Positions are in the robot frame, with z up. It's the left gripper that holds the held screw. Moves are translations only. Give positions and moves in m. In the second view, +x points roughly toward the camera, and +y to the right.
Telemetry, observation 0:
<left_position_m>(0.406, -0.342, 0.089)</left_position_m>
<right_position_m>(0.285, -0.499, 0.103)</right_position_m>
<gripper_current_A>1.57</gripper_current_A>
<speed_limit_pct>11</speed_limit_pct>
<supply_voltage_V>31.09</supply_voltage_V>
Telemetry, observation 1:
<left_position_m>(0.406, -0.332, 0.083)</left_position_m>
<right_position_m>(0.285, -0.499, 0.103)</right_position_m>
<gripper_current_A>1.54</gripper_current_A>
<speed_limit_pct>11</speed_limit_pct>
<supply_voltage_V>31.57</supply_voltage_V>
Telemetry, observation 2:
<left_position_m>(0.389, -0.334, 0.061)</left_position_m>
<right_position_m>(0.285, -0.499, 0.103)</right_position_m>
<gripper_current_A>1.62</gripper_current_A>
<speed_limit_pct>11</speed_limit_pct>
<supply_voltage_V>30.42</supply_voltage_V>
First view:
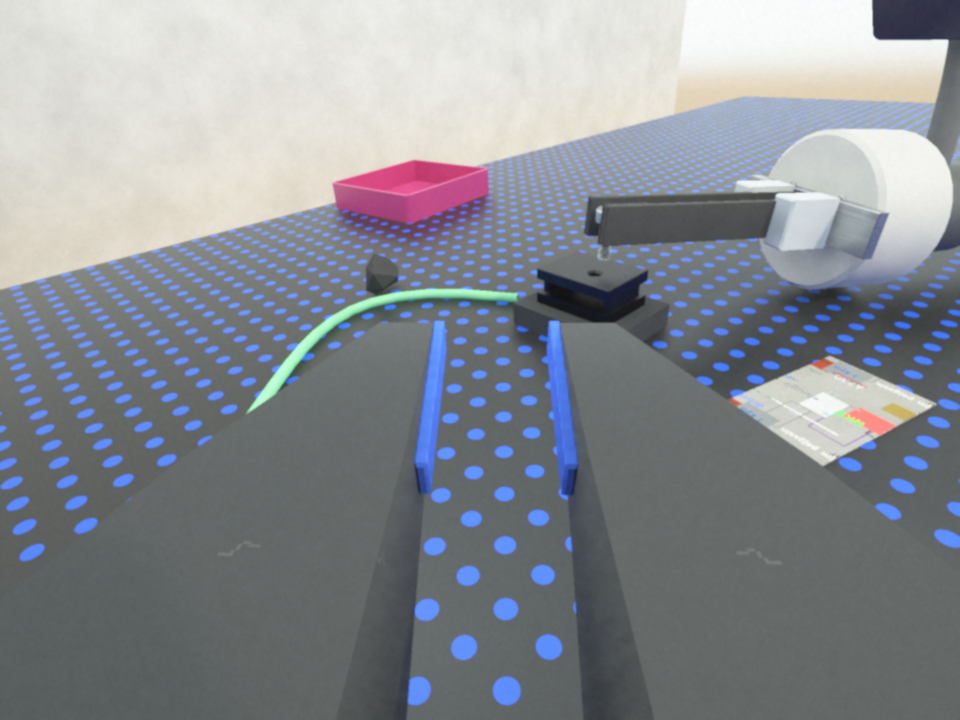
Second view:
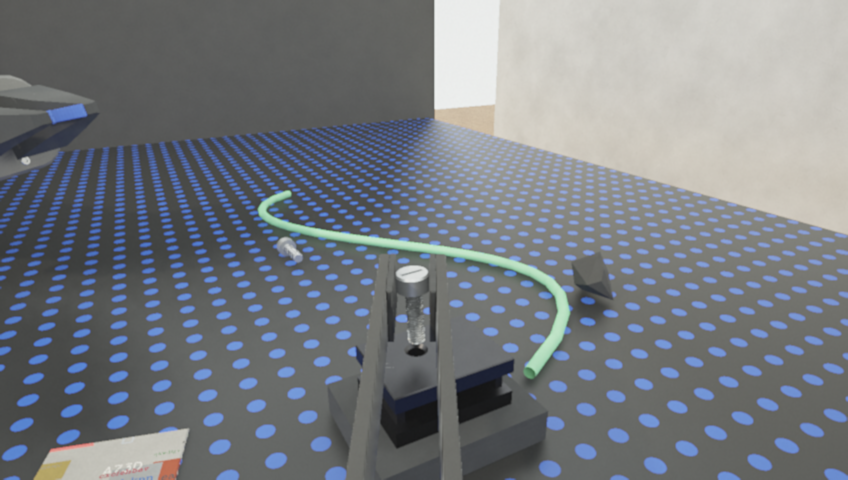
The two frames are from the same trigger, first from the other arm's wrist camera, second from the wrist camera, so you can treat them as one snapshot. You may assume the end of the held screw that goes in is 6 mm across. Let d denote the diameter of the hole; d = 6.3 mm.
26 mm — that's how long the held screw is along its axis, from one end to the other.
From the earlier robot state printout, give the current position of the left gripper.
(0.389, -0.334, 0.061)
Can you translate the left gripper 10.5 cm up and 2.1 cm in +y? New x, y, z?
(0.389, -0.313, 0.166)
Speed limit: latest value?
11%
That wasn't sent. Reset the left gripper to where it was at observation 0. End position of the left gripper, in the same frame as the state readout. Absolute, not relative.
(0.406, -0.342, 0.089)
